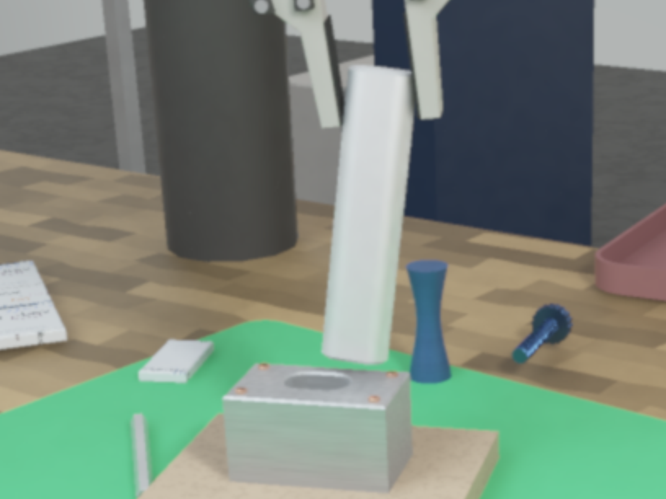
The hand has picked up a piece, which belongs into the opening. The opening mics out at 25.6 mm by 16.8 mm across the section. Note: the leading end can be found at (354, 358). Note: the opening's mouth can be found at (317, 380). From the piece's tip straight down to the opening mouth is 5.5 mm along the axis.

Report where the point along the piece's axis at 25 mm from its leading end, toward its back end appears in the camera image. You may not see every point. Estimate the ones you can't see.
(360, 293)
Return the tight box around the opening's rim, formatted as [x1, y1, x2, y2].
[283, 372, 350, 389]
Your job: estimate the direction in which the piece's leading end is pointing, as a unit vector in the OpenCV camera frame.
[-0.12, 0.95, 0.30]
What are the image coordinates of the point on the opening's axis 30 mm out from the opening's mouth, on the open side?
(312, 304)
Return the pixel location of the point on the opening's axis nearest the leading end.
(316, 366)
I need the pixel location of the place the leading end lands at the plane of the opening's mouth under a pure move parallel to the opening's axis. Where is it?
(355, 371)
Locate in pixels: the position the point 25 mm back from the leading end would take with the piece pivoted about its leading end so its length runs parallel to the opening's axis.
(351, 295)
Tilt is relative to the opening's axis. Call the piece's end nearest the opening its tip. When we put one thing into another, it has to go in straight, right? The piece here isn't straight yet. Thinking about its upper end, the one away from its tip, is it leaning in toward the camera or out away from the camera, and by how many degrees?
Out away from the camera, 6 degrees.
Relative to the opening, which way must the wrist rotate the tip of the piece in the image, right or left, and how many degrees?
Right, 8 degrees
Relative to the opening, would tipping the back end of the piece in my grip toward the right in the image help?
No
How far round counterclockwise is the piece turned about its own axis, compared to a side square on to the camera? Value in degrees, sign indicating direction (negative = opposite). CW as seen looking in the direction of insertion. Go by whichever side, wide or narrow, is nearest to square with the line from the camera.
-8
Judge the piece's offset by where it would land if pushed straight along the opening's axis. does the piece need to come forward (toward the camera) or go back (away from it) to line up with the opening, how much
forward, 7.6 mm
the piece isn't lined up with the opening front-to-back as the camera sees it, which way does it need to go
forward, toward the camera
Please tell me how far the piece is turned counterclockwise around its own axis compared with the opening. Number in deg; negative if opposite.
6
